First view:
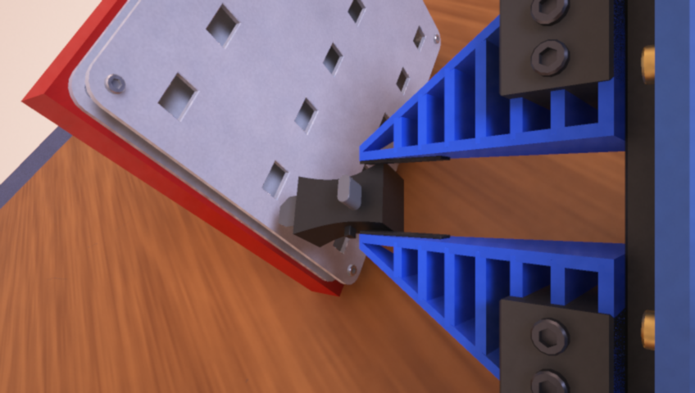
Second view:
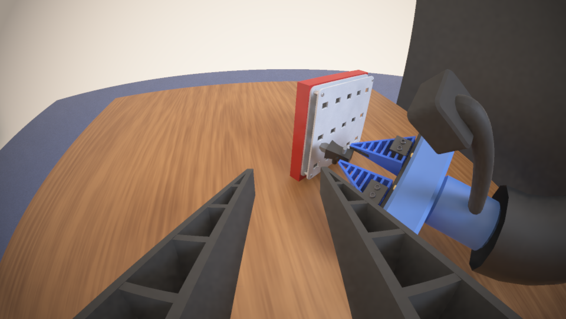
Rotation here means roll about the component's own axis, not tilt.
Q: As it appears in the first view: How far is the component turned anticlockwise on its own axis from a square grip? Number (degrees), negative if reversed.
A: -21
